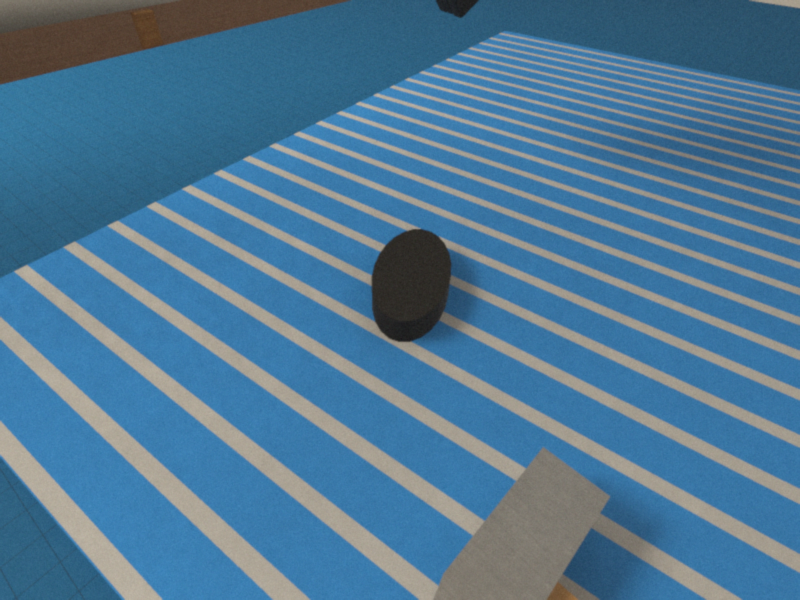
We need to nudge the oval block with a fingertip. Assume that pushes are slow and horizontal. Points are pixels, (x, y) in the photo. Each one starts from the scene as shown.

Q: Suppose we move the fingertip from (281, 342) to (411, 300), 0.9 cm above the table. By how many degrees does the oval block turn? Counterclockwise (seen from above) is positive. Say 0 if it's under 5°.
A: 25

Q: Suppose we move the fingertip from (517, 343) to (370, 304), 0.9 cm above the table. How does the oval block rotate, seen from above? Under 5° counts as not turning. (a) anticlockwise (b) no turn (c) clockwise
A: c

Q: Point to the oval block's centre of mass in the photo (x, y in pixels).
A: (411, 280)

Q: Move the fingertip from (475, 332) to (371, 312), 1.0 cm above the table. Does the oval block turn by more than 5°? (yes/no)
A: yes

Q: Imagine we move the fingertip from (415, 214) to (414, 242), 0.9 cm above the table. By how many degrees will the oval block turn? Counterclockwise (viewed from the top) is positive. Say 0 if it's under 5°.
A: 0
